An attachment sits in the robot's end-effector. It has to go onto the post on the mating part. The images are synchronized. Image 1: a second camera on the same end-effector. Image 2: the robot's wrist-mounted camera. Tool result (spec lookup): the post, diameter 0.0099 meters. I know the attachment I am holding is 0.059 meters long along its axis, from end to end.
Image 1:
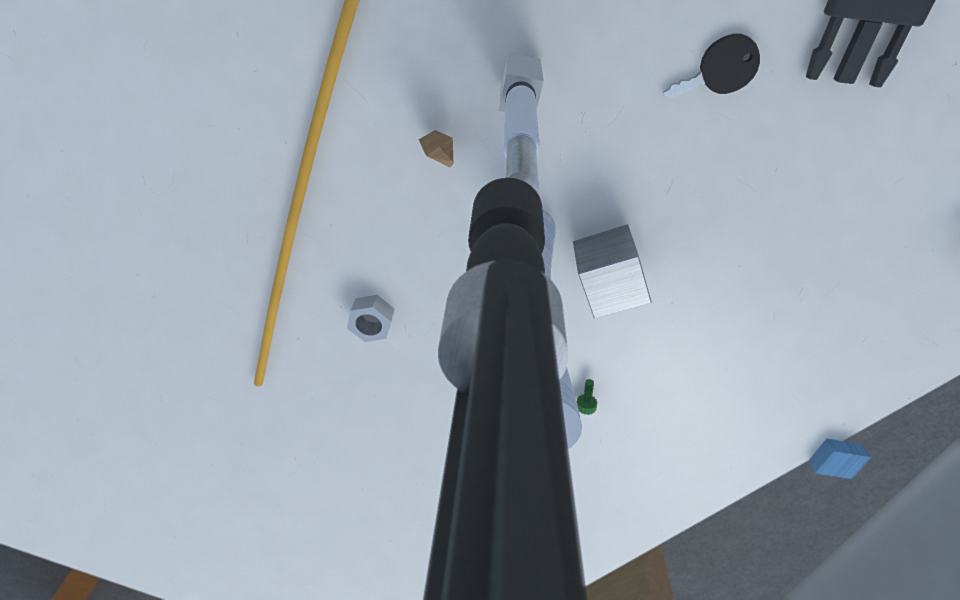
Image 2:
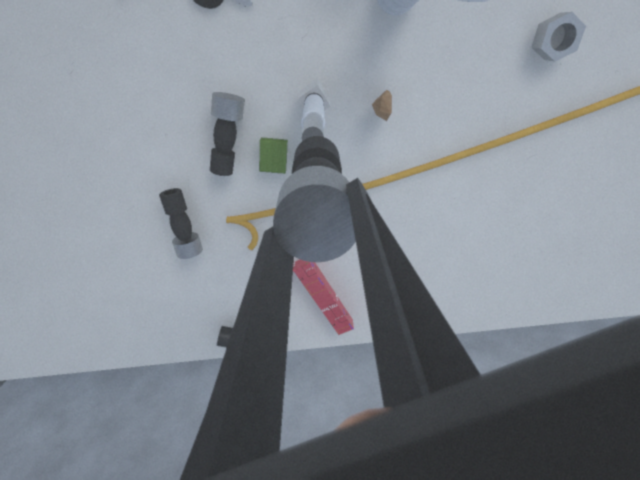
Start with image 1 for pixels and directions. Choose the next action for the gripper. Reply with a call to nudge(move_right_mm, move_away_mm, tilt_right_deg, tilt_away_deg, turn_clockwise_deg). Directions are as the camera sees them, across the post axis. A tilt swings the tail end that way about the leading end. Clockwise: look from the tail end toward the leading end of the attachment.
nudge(4.0, 1.5, 0, 0, 0)

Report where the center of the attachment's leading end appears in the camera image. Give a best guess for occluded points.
(507, 209)

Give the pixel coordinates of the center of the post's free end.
(522, 187)

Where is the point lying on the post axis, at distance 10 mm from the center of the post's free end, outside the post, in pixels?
(522, 202)

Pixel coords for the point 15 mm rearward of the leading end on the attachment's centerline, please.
(506, 237)

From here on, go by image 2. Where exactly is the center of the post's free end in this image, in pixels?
(312, 138)

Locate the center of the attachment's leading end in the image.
(316, 158)

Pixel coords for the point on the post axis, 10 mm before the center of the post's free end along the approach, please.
(312, 144)

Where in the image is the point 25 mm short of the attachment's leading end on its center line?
(316, 180)

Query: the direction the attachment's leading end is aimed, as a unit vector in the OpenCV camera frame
[-0.01, -0.50, 0.87]

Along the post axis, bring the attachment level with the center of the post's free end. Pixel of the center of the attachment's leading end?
(316, 146)

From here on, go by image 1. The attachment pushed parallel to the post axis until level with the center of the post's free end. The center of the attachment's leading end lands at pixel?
(508, 182)

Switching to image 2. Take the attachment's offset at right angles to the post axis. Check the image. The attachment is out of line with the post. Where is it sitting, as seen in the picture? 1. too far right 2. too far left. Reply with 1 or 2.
1
